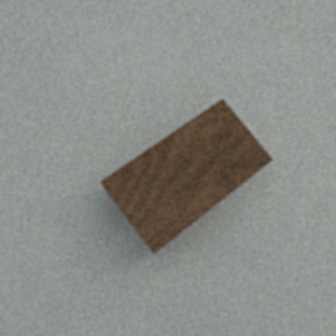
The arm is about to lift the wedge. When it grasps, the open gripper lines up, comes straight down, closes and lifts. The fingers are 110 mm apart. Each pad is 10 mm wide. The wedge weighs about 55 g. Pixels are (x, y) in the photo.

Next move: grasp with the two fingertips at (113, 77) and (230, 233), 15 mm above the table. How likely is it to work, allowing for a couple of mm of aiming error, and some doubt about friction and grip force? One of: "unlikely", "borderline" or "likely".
likely
